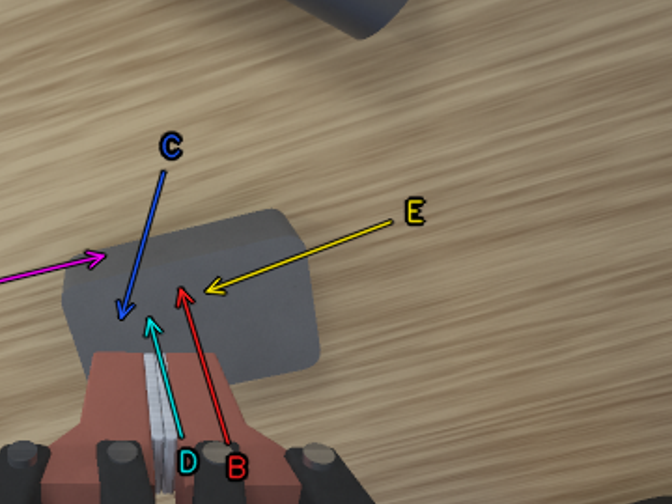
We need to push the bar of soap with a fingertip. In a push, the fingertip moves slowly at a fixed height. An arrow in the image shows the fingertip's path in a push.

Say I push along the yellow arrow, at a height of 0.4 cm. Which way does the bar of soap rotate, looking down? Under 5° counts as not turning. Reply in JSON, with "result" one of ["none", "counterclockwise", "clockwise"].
{"result": "none"}

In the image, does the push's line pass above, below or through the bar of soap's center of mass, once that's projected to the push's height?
Through it

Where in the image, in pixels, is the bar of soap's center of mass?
(189, 311)

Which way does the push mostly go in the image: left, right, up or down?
left

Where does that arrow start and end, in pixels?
From (390, 222) to (207, 291)
